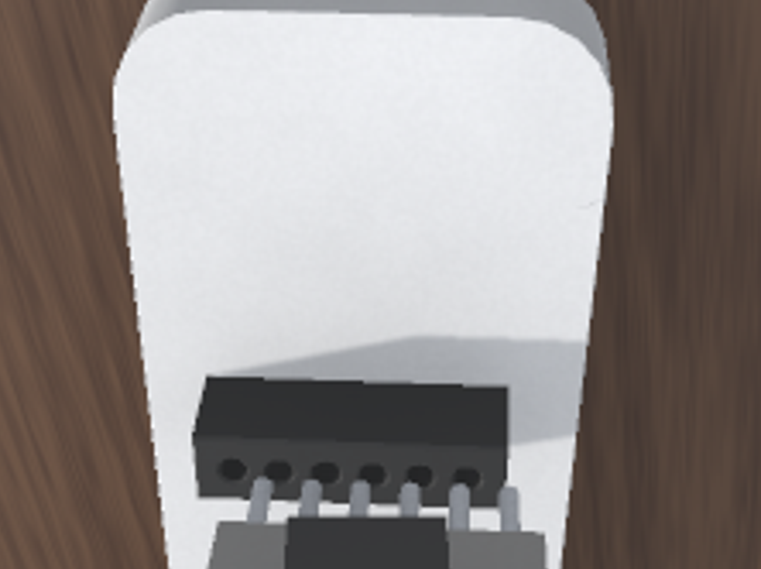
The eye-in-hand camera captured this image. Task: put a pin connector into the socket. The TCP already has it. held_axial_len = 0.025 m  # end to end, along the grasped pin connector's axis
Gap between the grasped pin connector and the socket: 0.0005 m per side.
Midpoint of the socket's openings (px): x=349, y=475
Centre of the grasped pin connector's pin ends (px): x=385, y=489
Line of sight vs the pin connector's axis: 33.5 deg
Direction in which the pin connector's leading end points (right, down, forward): [0.05, -0.63, 0.78]
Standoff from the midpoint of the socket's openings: 6.5 mm
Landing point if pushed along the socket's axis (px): x=388, y=451
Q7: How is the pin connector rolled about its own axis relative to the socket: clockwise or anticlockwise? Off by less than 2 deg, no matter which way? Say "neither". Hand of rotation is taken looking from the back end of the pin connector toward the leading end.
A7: neither
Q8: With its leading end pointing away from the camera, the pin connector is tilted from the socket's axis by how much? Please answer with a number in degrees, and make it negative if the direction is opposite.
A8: 5.0
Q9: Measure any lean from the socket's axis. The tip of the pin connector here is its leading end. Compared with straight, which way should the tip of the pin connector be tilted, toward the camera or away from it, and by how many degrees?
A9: Toward the camera, 5.0°
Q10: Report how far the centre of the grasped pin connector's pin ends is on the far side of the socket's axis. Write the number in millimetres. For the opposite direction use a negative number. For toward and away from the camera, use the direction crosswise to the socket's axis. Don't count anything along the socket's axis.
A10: -3.7
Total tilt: 5.0 deg
